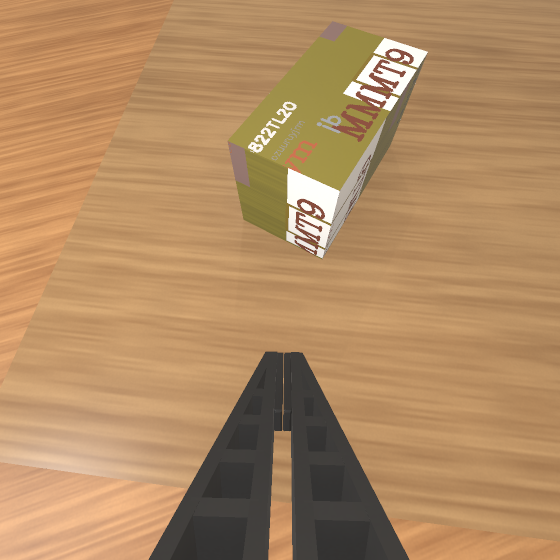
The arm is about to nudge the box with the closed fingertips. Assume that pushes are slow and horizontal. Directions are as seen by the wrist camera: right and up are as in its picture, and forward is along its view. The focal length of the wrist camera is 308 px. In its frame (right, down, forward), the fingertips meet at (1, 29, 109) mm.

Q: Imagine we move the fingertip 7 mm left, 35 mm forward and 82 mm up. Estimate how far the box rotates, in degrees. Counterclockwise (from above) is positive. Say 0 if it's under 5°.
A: -28
